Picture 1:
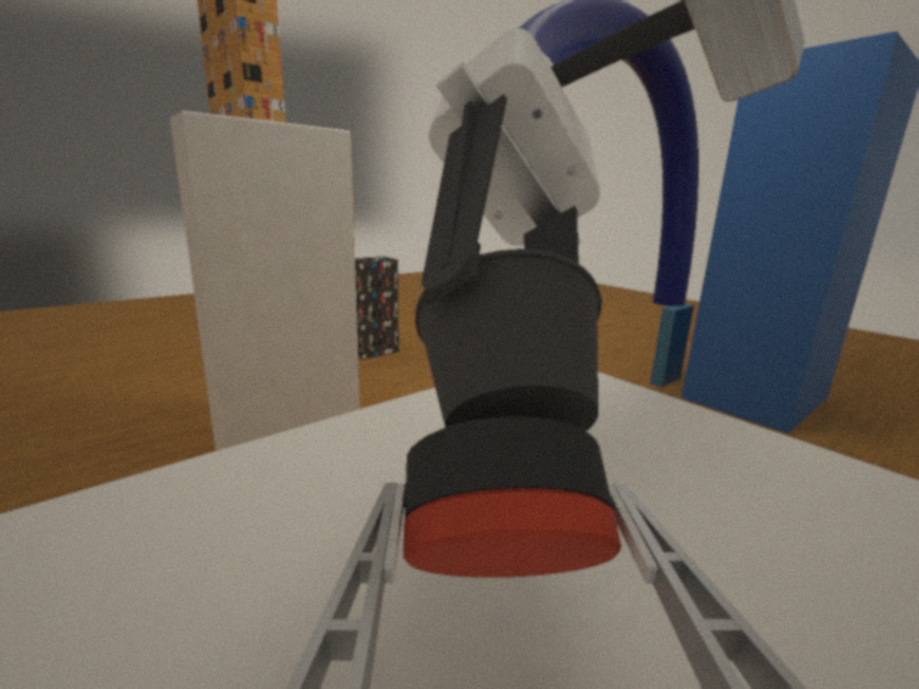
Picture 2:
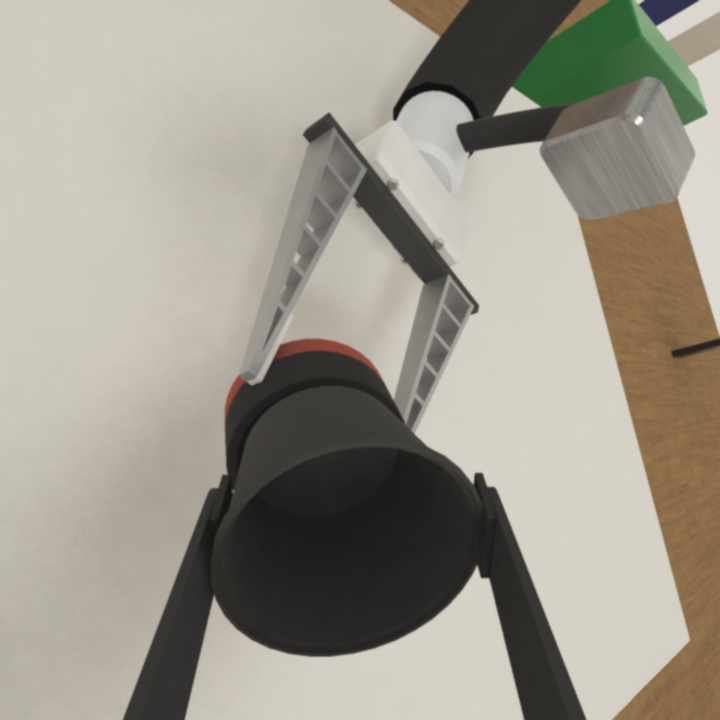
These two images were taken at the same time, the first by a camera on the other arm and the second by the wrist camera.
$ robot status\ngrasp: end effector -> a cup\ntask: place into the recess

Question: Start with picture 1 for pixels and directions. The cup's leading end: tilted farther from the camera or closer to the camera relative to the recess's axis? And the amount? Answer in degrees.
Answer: 0°

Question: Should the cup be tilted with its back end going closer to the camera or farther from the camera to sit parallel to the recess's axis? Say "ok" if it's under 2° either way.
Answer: ok

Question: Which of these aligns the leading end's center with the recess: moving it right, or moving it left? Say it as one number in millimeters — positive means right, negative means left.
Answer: -6.6

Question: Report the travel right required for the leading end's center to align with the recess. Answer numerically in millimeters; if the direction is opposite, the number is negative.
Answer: -6.6

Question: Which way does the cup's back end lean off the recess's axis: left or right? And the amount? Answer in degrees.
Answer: 1° left

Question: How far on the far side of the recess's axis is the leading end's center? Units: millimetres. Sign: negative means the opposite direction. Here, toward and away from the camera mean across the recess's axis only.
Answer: -3.5

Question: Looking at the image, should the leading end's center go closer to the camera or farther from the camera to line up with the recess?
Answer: farther
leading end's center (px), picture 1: (520, 423)
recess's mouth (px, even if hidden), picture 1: (501, 458)
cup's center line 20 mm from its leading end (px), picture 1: (513, 365)
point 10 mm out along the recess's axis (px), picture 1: (498, 426)
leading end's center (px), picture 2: (323, 455)
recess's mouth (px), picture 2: (320, 458)
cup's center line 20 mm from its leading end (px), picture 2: (337, 501)
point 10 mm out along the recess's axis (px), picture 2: (325, 478)
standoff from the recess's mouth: 8.9 mm
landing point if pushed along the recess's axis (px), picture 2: (318, 437)
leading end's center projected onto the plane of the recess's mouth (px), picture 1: (524, 452)
